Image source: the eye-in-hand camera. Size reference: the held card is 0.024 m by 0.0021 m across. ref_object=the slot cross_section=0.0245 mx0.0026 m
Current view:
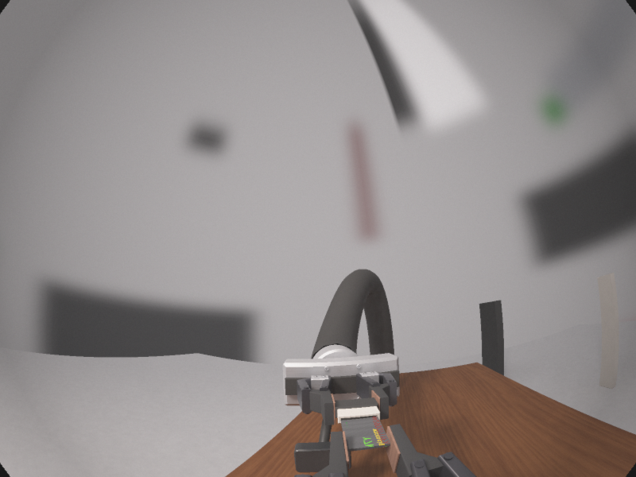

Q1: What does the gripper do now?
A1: Swing the held card's back end 10 degrees toward the camera, pivoting on its leading end. Then guide it straight in.
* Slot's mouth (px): (359, 418)
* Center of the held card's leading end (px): (359, 419)
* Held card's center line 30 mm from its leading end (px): (368, 446)
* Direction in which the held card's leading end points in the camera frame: [-0.01, 0.18, 0.98]
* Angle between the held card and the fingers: 9 degrees
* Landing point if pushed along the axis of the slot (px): (359, 418)
